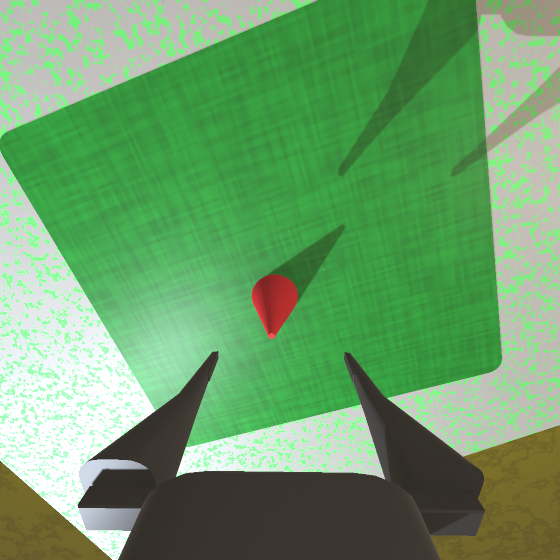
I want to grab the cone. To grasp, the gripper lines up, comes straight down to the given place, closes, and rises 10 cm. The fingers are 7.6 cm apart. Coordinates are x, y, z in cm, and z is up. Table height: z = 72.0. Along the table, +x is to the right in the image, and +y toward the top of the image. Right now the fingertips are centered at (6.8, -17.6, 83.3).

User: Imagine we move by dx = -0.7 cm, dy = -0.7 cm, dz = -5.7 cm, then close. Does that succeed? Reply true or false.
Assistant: true

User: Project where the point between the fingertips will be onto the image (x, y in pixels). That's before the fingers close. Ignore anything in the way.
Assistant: (272, 322)

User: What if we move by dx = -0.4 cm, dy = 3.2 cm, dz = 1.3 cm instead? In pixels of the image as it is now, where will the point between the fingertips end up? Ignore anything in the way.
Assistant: (273, 316)

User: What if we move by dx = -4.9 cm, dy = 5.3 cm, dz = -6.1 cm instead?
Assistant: (218, 248)
